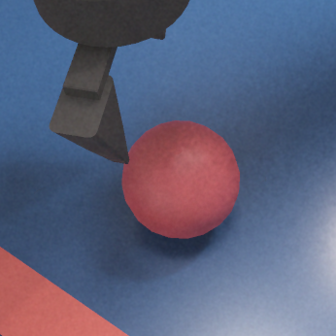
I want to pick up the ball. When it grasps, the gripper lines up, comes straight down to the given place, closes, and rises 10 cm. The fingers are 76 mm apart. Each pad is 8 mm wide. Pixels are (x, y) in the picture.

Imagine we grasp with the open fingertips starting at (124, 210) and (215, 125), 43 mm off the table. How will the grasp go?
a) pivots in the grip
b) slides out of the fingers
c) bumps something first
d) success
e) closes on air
d
